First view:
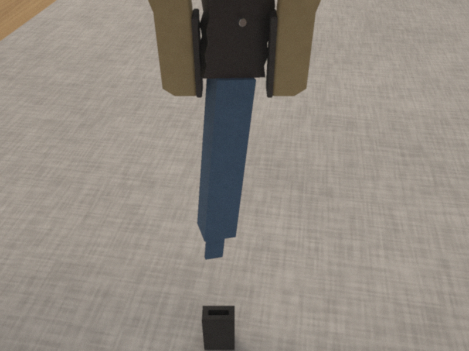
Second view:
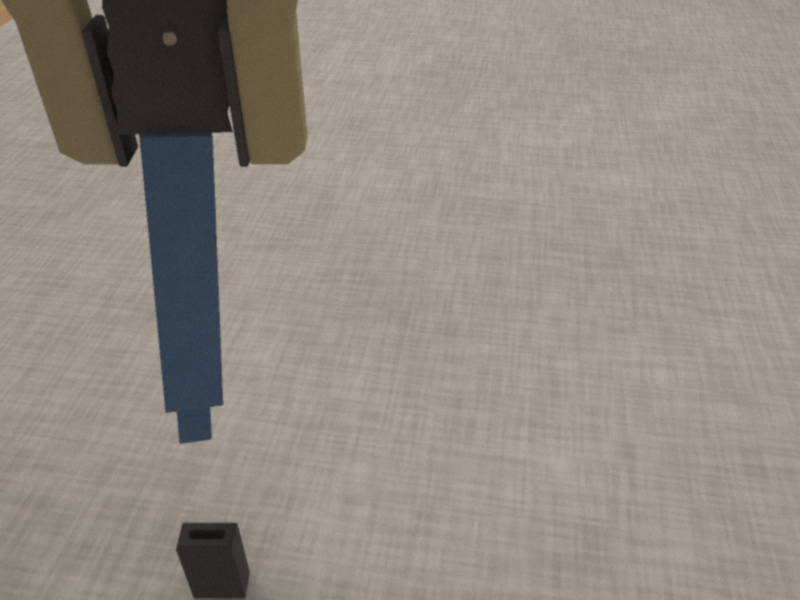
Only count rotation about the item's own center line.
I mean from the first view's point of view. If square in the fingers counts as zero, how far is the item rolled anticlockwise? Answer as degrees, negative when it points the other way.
18.3

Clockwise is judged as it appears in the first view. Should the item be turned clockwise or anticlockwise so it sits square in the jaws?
Clockwise

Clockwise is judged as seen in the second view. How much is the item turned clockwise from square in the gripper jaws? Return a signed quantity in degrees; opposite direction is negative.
-18.3

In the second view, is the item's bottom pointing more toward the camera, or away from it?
Away
